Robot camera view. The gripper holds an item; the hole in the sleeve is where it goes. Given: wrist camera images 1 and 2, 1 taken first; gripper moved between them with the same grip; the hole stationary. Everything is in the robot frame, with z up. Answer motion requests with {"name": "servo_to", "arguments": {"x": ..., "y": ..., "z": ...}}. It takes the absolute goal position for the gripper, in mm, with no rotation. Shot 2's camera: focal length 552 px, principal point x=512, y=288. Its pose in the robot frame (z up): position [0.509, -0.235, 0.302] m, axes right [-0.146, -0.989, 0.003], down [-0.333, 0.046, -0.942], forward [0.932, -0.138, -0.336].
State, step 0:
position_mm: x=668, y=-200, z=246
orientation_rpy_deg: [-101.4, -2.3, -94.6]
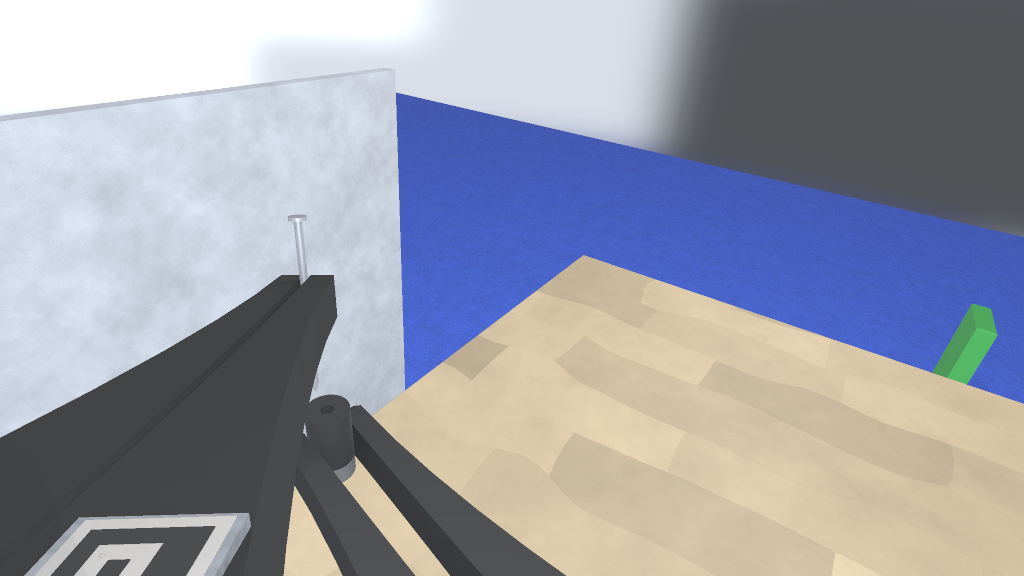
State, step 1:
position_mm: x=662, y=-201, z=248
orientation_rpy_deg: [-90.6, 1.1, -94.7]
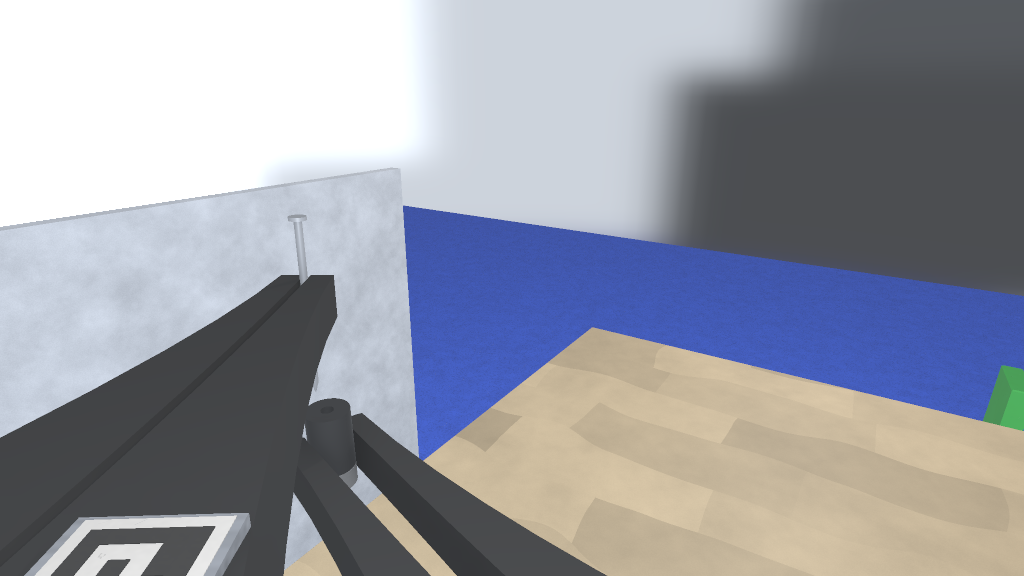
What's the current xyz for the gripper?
x=662, y=-201, z=248
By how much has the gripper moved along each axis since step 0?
x=-6, y=-1, z=2
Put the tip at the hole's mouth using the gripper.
{"name": "servo_to", "arguments": {"x": 660, "y": -204, "z": 243}}
